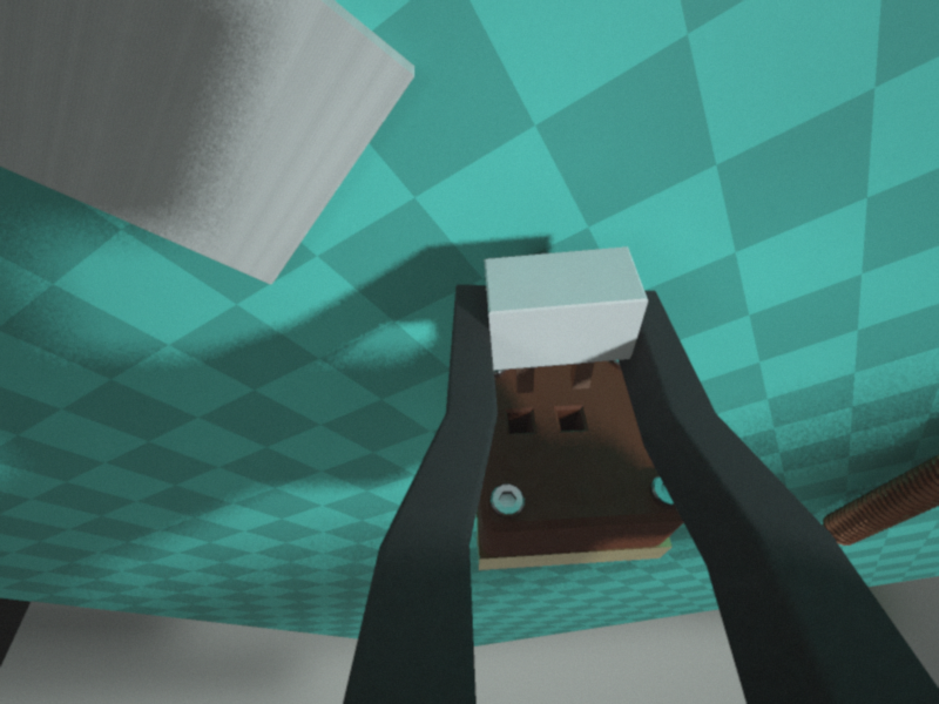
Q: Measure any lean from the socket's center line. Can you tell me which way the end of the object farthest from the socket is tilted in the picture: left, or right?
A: Left
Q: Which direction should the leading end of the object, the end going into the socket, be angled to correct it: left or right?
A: left
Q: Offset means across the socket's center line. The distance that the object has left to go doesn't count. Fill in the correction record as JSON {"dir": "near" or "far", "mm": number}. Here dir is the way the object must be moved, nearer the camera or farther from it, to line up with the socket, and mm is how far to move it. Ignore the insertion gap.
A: {"dir": "near", "mm": 2}
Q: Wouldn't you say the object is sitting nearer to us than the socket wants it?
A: No
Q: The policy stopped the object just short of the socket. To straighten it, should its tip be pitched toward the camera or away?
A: Its tip should be pitched toward the camera.
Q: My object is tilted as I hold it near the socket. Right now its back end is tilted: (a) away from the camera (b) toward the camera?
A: b
